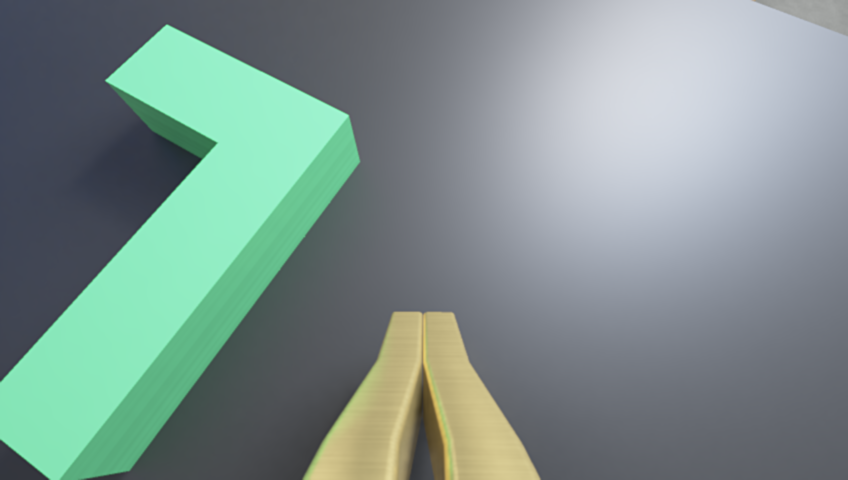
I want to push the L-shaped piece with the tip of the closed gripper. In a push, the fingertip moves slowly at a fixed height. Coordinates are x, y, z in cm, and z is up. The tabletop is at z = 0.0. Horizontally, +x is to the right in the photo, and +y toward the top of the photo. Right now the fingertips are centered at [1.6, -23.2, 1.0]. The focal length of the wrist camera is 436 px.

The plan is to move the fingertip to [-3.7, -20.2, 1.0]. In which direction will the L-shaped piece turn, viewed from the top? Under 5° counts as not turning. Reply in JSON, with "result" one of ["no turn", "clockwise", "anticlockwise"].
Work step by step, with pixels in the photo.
The push goes from [422, 341] to [226, 226].
In the photo, it goes mostly left.
The center of mass is at [208, 211]. Projected to the push's height, it's at [211, 214].
The push's line passes through the center of mass.
Pushing left, through the center of mass, slides it with almost no turn.
Answer: {"result": "no turn"}

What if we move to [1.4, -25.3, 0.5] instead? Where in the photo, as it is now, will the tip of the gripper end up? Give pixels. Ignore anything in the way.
[416, 433]

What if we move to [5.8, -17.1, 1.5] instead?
[573, 119]

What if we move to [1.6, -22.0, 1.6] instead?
[422, 284]

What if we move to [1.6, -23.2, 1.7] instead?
[423, 336]
